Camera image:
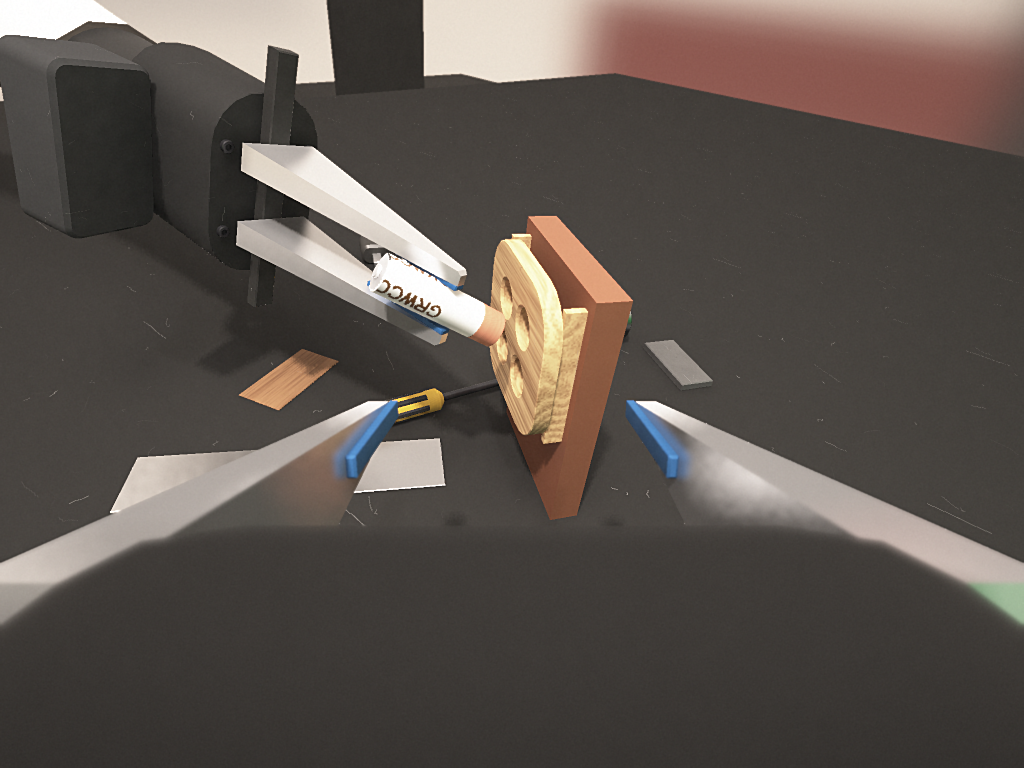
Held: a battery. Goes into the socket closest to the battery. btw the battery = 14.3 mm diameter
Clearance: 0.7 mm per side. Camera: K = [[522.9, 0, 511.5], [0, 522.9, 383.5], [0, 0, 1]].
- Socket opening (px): (522, 327)
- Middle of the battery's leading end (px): (494, 329)
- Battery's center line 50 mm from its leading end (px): (379, 272)
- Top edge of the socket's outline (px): (520, 307)
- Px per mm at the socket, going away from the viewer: 0.8
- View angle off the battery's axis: 61°
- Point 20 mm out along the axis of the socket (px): (472, 331)
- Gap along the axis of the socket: 10 mm
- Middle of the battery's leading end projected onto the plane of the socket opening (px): (519, 328)
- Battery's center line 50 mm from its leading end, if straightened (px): (362, 339)
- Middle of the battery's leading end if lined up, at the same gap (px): (496, 329)

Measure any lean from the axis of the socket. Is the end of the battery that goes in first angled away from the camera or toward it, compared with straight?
away

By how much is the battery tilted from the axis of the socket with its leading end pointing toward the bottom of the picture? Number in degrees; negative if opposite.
26

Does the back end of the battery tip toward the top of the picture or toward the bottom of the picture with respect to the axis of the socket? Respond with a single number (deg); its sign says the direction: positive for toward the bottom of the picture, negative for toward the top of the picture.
-26

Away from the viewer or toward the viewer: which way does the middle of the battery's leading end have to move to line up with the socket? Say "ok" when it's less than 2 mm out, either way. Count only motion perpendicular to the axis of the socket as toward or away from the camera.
Toward

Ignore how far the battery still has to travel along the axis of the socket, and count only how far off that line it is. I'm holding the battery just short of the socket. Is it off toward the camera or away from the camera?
It's off away from the camera.
